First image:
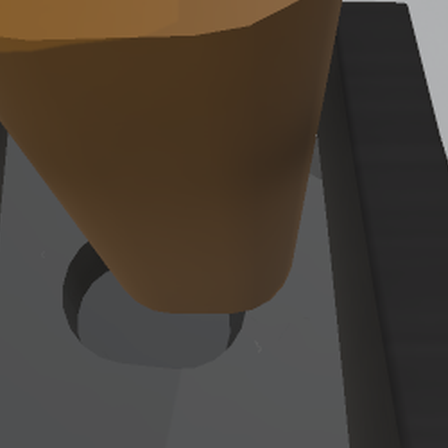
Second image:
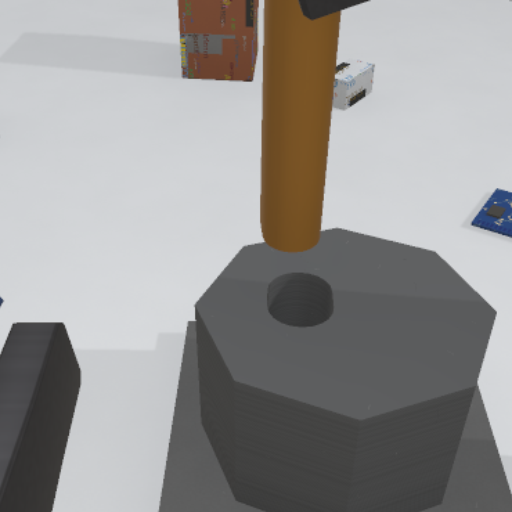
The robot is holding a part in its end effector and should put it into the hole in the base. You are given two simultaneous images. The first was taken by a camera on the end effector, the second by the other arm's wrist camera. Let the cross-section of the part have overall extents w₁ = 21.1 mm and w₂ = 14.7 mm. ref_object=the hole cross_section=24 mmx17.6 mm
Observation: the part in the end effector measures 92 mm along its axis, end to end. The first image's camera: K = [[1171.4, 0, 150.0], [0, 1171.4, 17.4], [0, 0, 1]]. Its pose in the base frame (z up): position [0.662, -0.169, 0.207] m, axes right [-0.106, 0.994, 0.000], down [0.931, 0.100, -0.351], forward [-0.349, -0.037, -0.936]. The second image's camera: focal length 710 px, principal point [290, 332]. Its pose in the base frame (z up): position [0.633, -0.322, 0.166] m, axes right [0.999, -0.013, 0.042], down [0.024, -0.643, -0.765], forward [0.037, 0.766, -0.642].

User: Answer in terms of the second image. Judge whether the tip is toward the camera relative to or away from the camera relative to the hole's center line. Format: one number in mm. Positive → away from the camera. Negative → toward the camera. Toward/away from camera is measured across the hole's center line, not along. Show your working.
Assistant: Tip at [289, 226], hole at [300, 298]
Gap along the axis ≈ 19.0 mm
Pushed straight in, it lands at [286, 286]
Its miss has a component of 10.9 px away from the camera
Scale that way ≈ 2.22 px/mm
Offset = 10.9 / 2.22 = 4.9 mm
=> +4.9
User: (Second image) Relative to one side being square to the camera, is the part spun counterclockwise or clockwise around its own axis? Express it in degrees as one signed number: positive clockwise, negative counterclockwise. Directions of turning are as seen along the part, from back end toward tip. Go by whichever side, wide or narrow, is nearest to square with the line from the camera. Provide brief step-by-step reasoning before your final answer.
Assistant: Across its tip, its midline runs from [261, 227] to [318, 225]
Square to the camera, that would run from [261, 225] to [318, 228]
So it's rolled about 8° counterclockwise
=> -8
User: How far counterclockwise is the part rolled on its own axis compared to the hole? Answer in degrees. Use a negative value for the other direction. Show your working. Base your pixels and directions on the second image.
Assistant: Across its tip, its midline runs from [261, 227] to [318, 225]
Matched to the hole, that would run from [261, 225] to [318, 227]
So it's rolled about 6° counterclockwise
=> +6
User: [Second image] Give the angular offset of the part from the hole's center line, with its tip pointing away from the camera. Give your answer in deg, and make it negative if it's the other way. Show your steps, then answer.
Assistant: Tip at [289, 226]
30 mm back along its center line: [295, 118]
If it were straight, that would be at [295, 113]
The difference has a component of 4.4 px toward the camera
At about 1.8 px/mm, that's 4.4 / 1.8 = 2.4 mm
Its back end leans asin(2.4 / 30) = 5° that way, so its tip points away from the camera
=> +5
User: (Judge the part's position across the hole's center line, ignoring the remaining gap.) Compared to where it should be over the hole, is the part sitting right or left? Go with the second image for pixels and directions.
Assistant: left
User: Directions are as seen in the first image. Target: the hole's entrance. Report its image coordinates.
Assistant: [154, 296]
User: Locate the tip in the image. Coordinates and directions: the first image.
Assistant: [202, 248]
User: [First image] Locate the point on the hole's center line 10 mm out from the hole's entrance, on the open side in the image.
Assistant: [154, 285]
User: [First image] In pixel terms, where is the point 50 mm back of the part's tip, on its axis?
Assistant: [174, 135]
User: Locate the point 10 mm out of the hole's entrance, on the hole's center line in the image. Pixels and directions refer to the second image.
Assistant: [302, 267]
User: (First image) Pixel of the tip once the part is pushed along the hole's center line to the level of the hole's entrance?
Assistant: [196, 272]
